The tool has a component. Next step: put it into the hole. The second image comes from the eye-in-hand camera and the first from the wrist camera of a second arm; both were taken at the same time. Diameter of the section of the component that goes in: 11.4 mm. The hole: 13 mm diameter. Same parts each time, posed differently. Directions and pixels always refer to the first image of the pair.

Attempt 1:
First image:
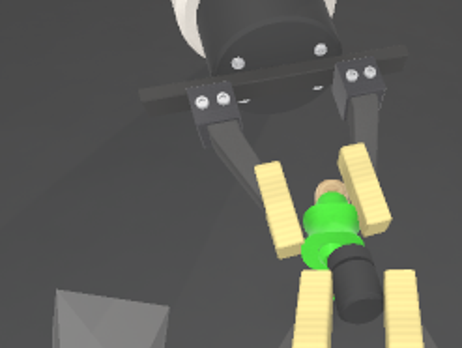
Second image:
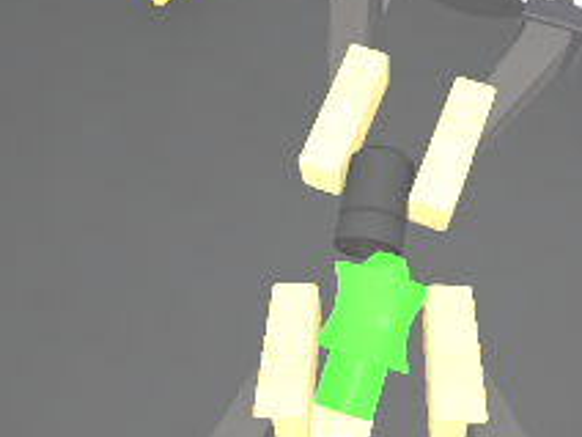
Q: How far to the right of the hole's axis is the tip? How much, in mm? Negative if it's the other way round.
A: -5.7
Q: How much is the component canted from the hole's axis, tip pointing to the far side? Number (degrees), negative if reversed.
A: -8
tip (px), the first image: (333, 261)
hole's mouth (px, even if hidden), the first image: (349, 260)

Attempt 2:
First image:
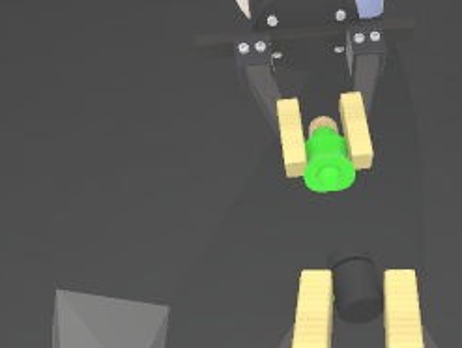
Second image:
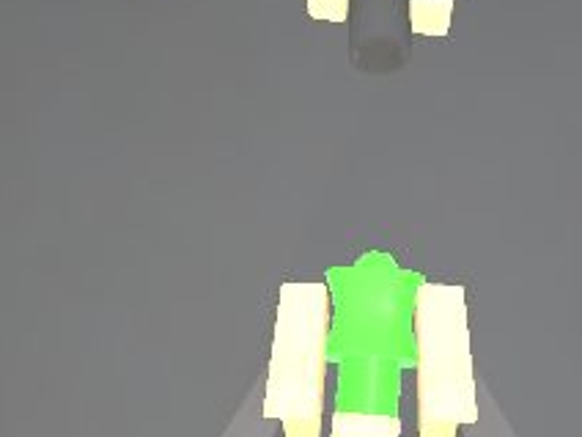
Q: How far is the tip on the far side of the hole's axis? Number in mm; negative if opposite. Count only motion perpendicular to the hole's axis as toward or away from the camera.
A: +4.1
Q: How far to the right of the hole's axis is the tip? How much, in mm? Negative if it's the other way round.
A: +1.0
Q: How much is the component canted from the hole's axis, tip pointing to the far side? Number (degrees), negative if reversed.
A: -2
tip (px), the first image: (330, 181)
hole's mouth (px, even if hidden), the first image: (349, 260)

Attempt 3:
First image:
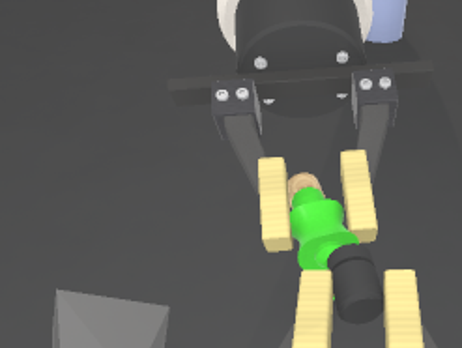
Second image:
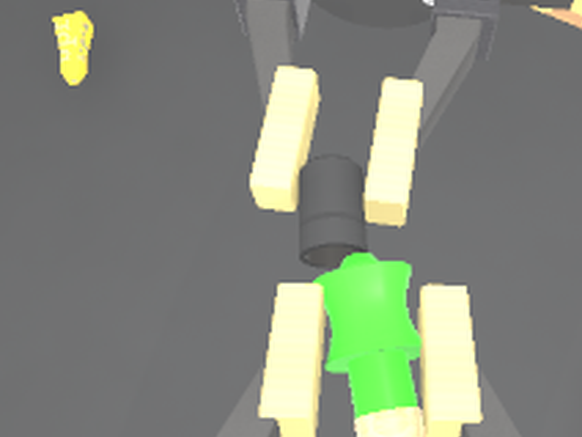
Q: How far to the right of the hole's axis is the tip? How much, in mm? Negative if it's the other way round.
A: -5.8
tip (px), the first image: (333, 262)
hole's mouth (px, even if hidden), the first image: (349, 260)

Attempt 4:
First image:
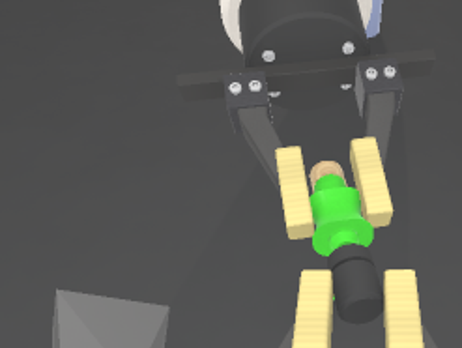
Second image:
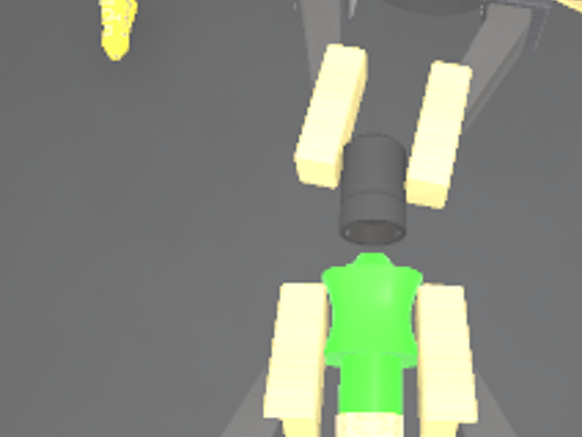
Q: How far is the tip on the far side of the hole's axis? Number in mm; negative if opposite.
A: 0.0
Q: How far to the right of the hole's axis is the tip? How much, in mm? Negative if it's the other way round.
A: 0.0
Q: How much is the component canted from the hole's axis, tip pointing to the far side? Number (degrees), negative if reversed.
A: 0
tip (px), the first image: (345, 247)
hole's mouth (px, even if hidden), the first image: (349, 260)

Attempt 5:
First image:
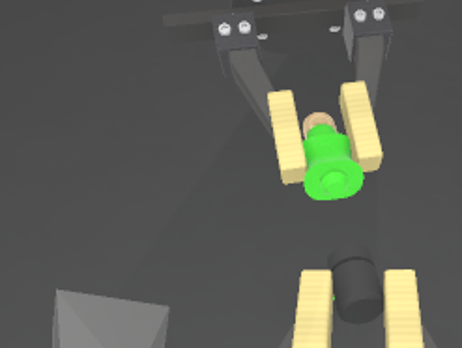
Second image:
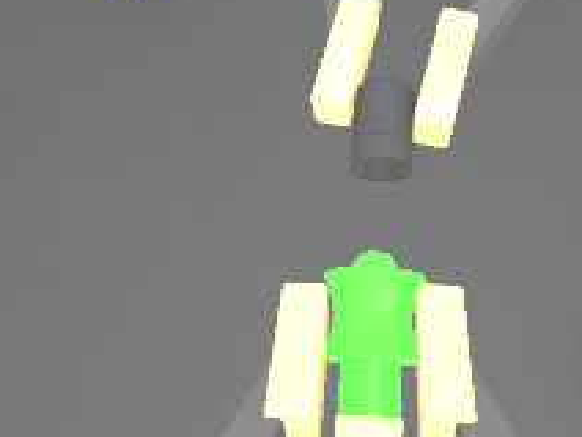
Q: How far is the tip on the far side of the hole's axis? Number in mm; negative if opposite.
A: -11.5
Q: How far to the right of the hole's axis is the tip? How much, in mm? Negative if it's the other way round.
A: +2.4
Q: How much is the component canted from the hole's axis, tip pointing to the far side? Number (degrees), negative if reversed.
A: 0
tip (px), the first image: (336, 189)
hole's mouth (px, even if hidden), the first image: (349, 260)

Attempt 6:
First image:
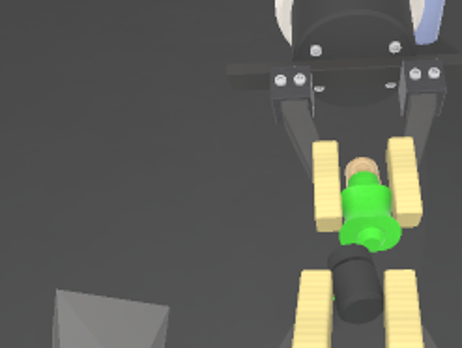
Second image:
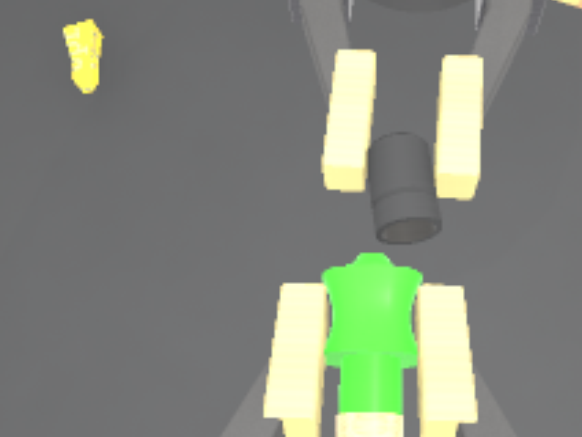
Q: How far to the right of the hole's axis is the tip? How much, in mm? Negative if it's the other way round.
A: +9.5
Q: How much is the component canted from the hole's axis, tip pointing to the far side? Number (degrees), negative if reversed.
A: -2
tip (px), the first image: (371, 244)
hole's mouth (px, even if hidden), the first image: (349, 260)
